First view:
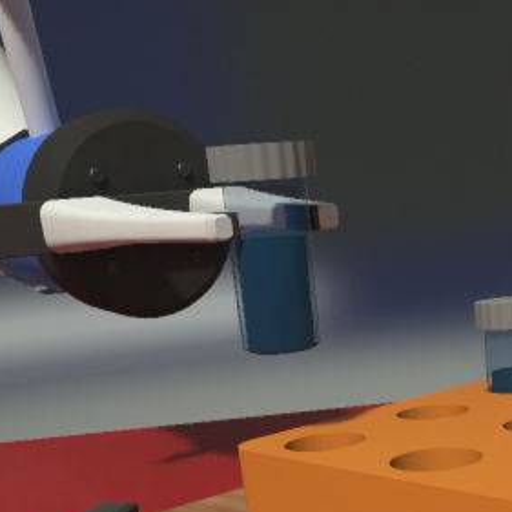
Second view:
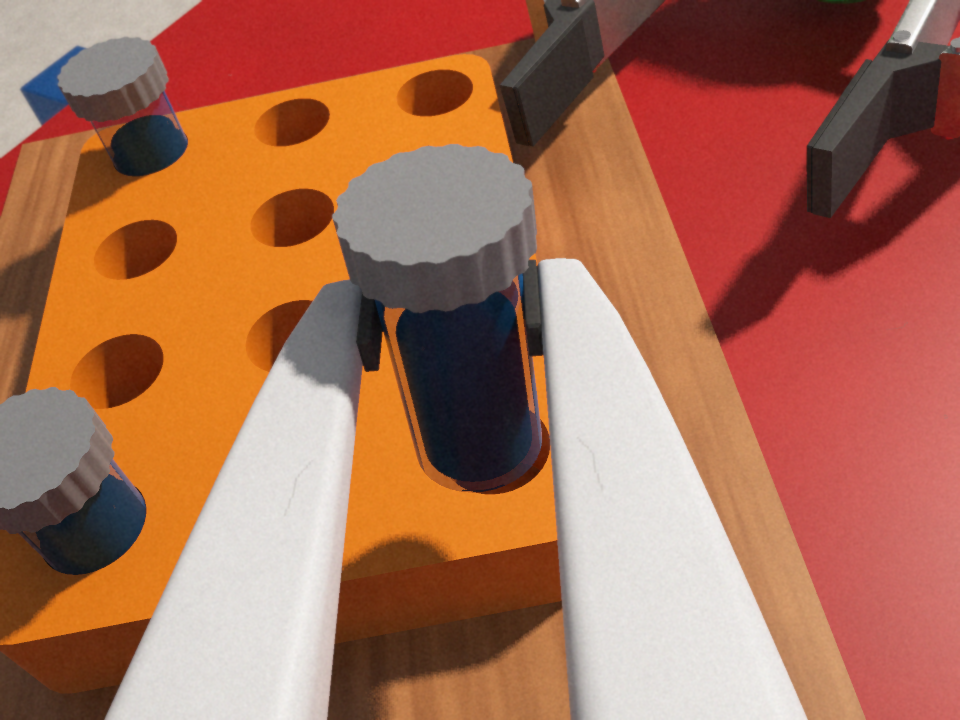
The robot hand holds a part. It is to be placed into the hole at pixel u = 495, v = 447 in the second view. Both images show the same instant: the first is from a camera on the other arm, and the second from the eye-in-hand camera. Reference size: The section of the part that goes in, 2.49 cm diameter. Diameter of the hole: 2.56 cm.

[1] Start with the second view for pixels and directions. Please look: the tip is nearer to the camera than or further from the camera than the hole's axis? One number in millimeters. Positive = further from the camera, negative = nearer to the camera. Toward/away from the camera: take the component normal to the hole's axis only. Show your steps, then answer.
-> The second view: tip at (479, 444), hole at (495, 447)
The first view: tip at (281, 346), hole at (325, 441)
Let g be the gap along the axis, d the offset away from the second view's camera, and s the offset to the right in the second view
s ≈ -3.1 mm
In the second view it looks 1.2 mm out along the axis: 0.58 g + 0.81 d + 0.01 s = 1.2
In the first view it looks 31.2 mm out along the axis: 0.98 g - 0.16 d - 0.14 s = 31.2
Solving: g = 28.3 mm, d = -18.8 mm
Final answer: -18.8
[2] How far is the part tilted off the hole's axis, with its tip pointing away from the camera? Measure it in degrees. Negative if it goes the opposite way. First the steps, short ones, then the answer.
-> If it were straight, the part would be seen about 36° from end-on
It's seen about 41° from end-on
Its upper end leans 41 - 36 = 5° further from the camera, so its tip points nearer to the camera
Final answer: -5
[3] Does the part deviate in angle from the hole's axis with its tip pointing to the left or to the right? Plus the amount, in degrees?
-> 2° left
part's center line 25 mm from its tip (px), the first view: (273, 264)
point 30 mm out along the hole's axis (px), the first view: (313, 343)
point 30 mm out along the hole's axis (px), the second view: (475, 365)
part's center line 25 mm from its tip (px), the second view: (461, 354)
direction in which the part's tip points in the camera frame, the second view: [0.12, 0.70, 0.70]
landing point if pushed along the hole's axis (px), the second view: (498, 518)
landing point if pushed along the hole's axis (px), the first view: (293, 434)
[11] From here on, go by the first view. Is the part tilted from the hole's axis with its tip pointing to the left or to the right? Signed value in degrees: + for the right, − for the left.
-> -1
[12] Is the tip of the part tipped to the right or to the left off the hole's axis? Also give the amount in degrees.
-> 1° left
